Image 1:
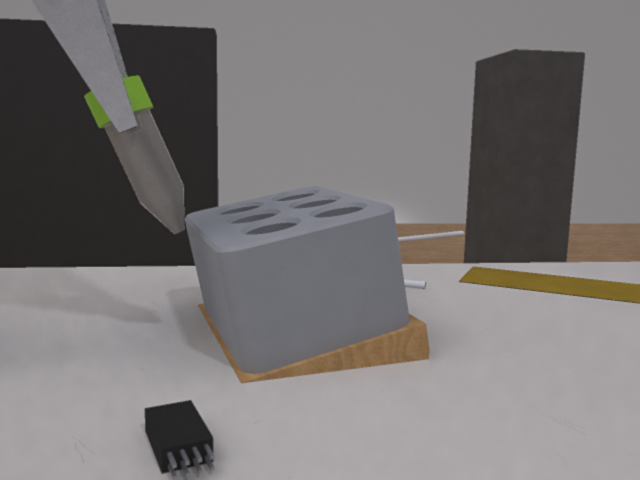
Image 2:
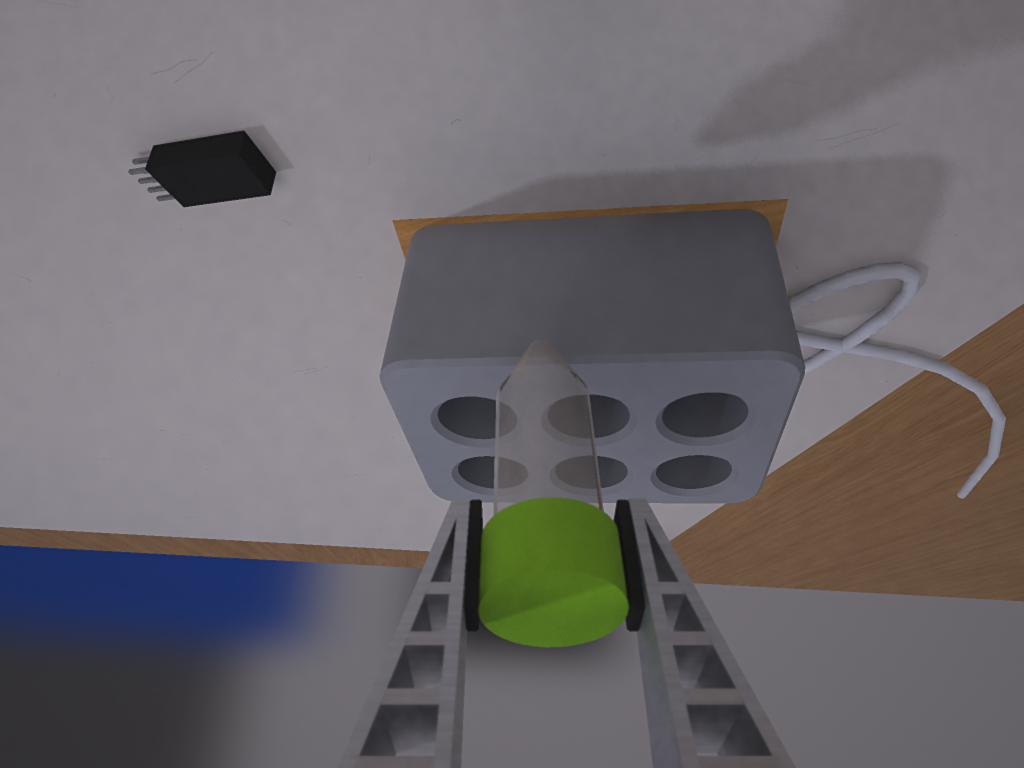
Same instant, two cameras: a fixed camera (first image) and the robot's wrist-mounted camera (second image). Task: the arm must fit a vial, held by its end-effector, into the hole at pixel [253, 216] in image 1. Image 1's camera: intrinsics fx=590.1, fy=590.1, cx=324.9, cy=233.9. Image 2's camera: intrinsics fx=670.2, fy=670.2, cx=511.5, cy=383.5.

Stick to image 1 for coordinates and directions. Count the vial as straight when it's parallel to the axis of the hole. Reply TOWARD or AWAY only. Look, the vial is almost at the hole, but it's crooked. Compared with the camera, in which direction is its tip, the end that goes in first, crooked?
TOWARD

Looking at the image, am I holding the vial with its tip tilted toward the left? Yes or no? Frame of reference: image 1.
No

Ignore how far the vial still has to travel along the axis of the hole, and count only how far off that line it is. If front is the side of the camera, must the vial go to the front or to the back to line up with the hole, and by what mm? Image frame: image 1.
To the back, 15.2 mm.

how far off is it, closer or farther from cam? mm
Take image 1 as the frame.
closer, 15.2 mm

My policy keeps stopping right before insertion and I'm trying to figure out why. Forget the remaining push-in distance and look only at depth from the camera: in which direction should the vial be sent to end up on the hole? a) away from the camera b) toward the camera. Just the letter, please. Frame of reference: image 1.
a

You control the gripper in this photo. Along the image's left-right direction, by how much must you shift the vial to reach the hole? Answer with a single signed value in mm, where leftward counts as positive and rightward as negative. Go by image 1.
-33.7 mm
